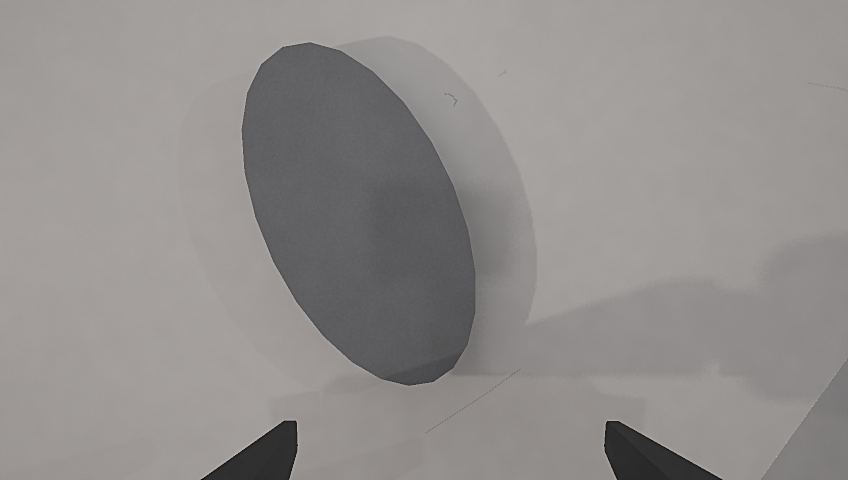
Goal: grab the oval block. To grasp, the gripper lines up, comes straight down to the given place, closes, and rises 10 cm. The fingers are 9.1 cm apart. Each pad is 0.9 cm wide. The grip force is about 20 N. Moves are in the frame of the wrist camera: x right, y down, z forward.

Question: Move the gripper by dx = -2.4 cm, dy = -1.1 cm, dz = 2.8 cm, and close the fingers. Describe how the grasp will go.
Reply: A finger catches its edge, and pushes it aside.
